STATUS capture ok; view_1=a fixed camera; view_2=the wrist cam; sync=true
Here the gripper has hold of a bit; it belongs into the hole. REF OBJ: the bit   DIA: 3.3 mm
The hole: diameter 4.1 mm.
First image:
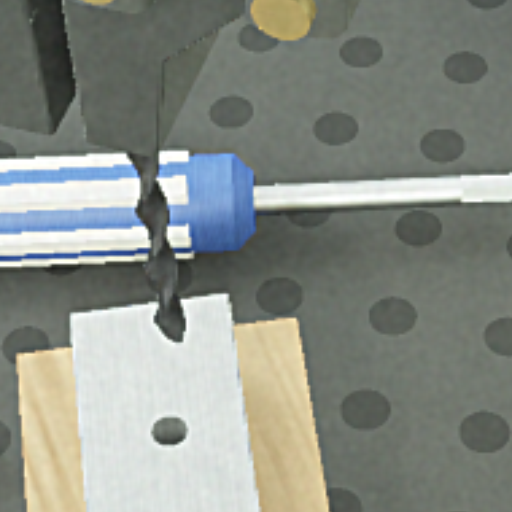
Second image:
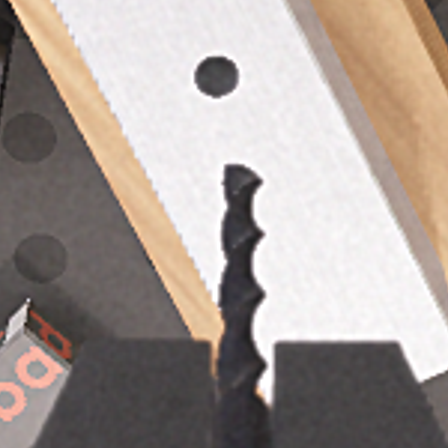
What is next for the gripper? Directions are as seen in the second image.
Shift the bit 2.1 mm left. Then push it straight in.
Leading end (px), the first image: (171, 333)
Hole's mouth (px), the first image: (169, 430)
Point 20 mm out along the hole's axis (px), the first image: (151, 320)
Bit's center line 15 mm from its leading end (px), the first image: (156, 238)
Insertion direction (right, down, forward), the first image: [0.08, 0.61, 0.79]
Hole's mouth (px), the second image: (216, 76)
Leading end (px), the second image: (243, 174)
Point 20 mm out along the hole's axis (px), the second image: (216, 181)
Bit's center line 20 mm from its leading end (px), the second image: (242, 311)
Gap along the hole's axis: 18.6 mm
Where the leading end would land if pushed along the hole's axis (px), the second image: (240, 77)
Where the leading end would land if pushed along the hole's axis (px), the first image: (187, 436)
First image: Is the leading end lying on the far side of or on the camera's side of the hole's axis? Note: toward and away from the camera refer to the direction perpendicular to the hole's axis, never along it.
Camera's side
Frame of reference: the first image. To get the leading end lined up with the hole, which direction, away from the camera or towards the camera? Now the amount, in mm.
1.0 mm away
